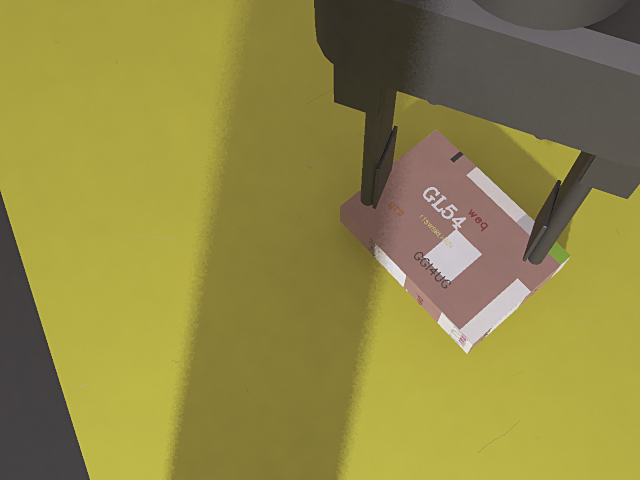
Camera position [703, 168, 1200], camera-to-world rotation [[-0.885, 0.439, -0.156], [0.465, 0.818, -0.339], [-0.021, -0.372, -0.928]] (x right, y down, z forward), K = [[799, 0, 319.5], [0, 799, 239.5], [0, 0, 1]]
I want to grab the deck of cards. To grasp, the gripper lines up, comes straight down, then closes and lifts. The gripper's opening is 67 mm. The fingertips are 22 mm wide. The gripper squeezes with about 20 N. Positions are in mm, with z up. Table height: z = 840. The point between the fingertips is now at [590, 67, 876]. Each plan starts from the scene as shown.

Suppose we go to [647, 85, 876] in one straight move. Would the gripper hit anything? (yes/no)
no

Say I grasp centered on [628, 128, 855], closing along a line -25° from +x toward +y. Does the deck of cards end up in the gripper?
No
